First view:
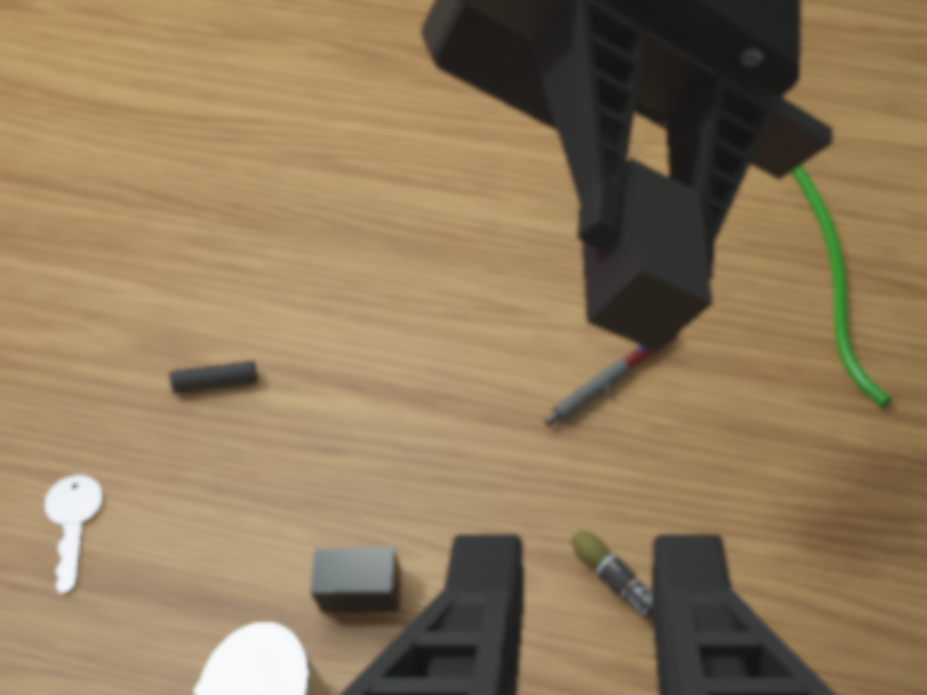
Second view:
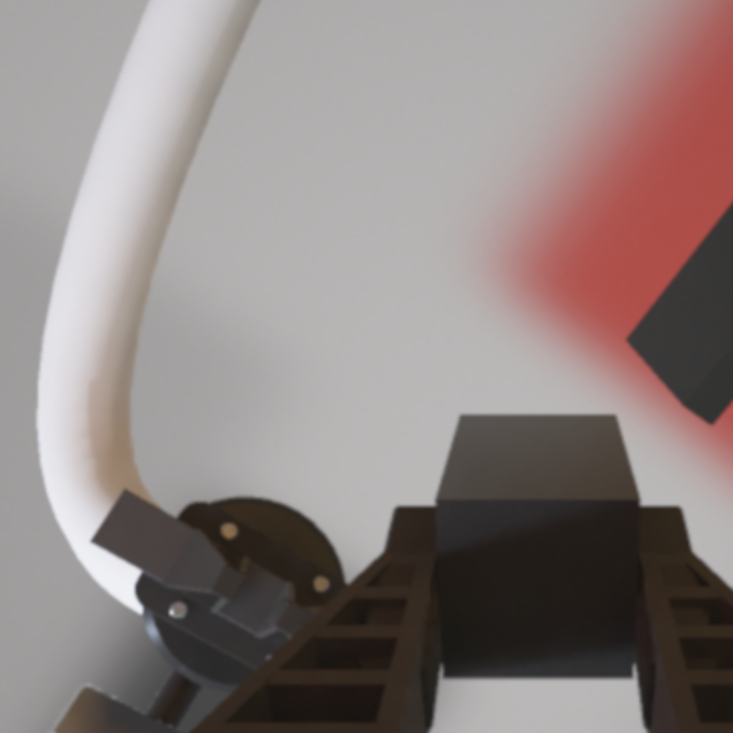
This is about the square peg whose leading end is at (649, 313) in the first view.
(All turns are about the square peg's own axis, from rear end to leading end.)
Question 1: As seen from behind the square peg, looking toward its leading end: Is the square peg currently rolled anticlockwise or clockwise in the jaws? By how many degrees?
0.0°
